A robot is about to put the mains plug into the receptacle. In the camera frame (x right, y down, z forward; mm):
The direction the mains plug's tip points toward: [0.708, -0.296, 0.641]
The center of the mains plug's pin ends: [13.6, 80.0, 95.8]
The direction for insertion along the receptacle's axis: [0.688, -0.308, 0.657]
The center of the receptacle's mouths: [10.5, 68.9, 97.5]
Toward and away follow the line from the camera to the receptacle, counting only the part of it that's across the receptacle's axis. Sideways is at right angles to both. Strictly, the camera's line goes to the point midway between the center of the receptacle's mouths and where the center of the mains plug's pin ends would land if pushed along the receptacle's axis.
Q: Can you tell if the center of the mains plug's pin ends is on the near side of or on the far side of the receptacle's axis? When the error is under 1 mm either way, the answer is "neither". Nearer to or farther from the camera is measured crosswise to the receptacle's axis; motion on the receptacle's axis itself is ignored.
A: far side

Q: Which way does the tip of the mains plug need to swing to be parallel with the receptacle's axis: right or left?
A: left

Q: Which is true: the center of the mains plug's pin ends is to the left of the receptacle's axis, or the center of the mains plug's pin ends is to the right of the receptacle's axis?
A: right
